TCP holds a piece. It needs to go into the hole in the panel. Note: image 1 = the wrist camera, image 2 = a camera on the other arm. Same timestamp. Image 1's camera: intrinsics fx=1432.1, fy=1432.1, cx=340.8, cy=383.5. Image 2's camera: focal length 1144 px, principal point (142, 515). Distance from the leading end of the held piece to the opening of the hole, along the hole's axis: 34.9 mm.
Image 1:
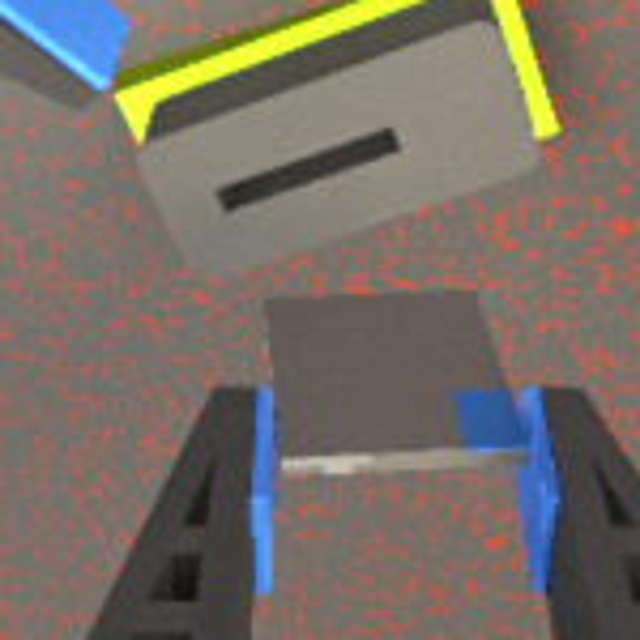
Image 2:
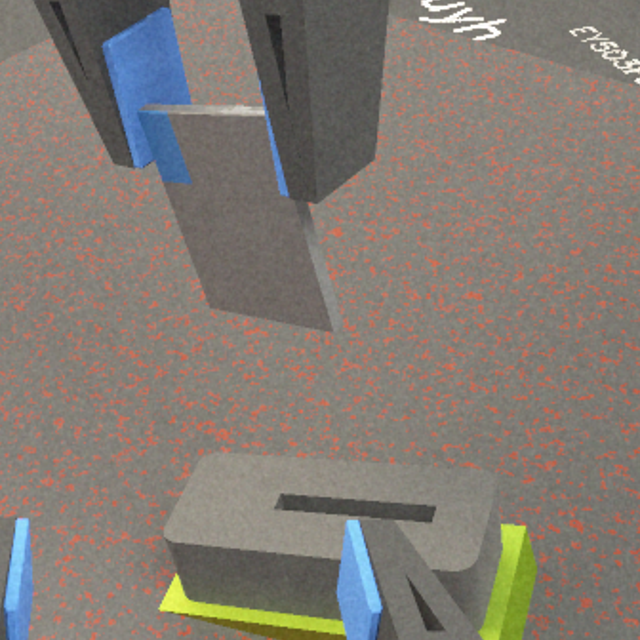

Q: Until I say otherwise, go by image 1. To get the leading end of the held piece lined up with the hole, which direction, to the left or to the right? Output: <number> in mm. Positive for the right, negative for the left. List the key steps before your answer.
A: Leading end at (369, 301), hole at (307, 170)
Gap along the axis ≈ 34.9 mm
Pushed straight in, it lands at (365, 166)
Its miss has a component of 58.3 px to the right
Scale that way ≈ 7.47 px/mm
Offset = 58.3 / 7.47 = 7.8 mm
Final answer: -7.8
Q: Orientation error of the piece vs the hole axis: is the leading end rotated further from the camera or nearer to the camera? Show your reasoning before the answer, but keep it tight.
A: If it were straight, the piece would be seen about 31° from end-on
It's seen about 29° from end-on
Its rear end leans 31 - 29 = 2° nearer to the camera, so its leading end points further from the camera
Final answer: Further
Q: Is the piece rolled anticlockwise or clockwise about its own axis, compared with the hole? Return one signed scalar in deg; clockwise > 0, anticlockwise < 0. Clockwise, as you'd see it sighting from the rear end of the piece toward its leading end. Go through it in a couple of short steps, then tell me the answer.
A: Across its leading end, its midline runs from (263, 305) to (473, 297)
Matched to the hole, that would run from (271, 339) to (468, 262)
So it's rolled about 22° clockwise
Final answer: 22
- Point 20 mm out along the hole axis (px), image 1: (303, 242)
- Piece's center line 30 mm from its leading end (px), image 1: (402, 450)
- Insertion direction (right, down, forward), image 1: [0.00, -0.56, 0.83]
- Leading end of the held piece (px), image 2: (273, 316)
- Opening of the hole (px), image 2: (353, 507)
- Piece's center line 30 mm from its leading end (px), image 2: (208, 123)
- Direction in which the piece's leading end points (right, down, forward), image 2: [0.35, 0.72, 0.60]
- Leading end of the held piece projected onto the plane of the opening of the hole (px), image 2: (312, 494)
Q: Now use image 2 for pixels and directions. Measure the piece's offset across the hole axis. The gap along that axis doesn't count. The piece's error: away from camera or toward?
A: Away from the camera.
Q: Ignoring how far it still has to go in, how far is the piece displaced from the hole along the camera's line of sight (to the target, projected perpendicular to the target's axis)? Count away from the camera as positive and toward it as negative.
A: +5.1 mm
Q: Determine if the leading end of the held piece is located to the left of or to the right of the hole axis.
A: Left
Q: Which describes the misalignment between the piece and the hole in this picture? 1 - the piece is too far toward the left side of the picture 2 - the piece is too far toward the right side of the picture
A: 1
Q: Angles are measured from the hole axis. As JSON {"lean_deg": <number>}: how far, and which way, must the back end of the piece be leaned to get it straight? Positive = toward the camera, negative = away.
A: {"lean_deg": 2}
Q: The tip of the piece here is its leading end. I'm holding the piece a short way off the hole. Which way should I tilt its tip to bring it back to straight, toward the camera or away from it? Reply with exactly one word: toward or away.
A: away
